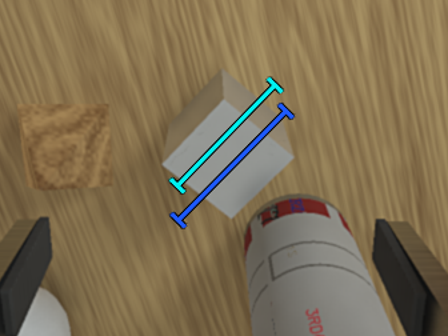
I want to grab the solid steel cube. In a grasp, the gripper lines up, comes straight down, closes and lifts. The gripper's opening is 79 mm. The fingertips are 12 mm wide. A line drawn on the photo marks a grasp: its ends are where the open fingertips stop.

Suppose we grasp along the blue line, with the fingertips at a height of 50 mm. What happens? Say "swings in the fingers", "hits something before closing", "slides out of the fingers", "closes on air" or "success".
closes on air
